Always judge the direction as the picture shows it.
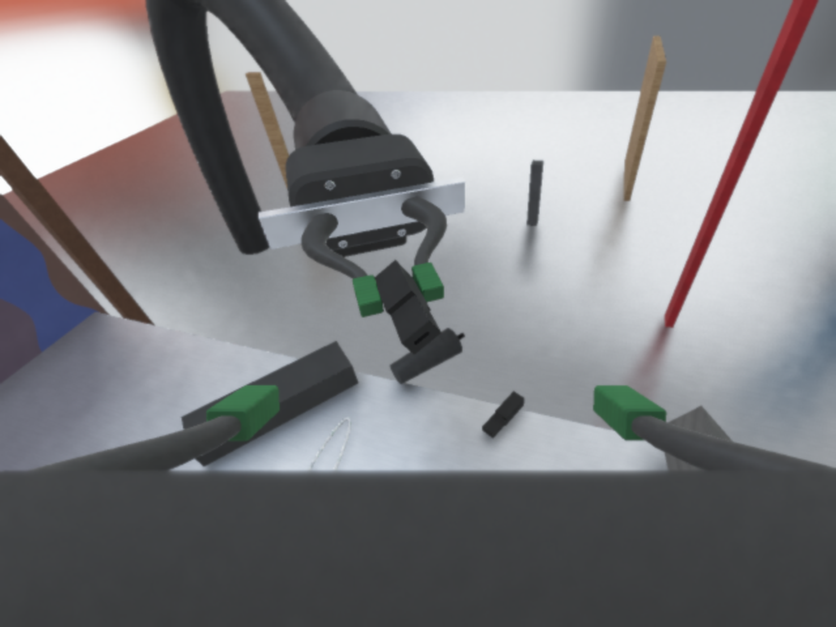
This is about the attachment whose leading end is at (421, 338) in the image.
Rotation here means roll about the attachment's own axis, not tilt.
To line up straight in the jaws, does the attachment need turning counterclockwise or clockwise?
clockwise
